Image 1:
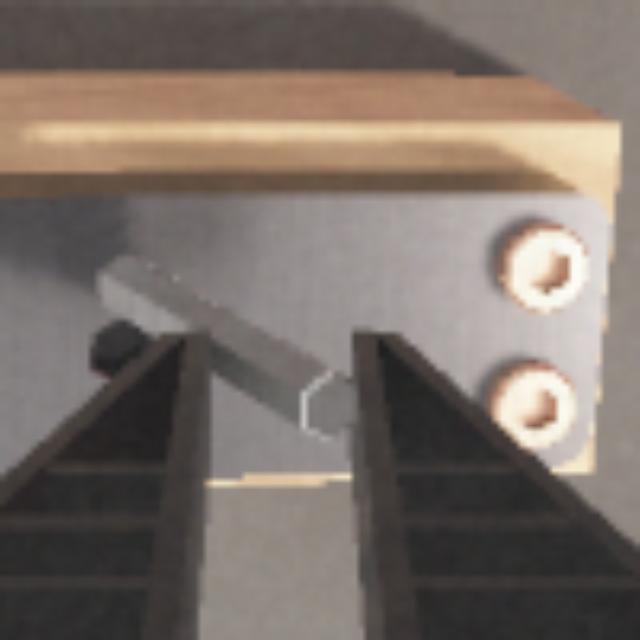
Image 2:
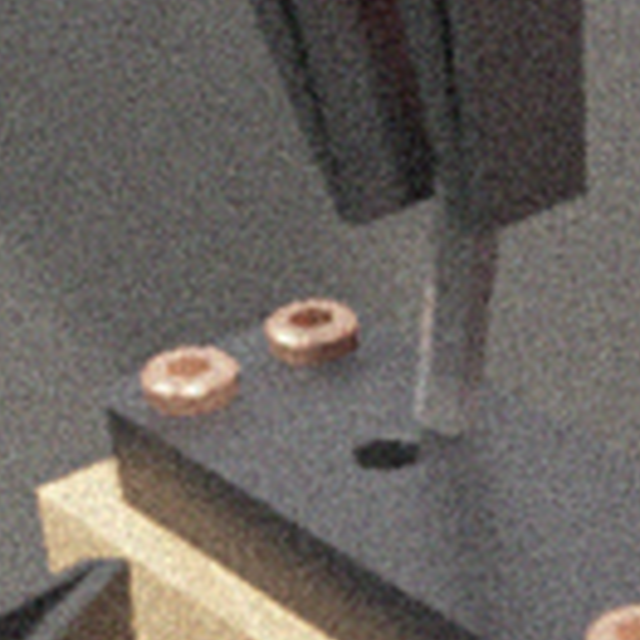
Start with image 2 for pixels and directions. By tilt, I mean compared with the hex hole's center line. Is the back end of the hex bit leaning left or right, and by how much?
Right, 8°
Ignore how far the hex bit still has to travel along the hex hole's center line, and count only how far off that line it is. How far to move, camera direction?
3.3 mm toward the camera.
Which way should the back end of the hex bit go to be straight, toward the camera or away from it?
Away from the camera, by 12°.
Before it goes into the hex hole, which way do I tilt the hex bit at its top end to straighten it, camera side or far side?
Far side
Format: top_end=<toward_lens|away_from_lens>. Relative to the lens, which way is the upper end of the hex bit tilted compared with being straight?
top_end=toward_lens
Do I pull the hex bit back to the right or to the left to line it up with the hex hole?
left
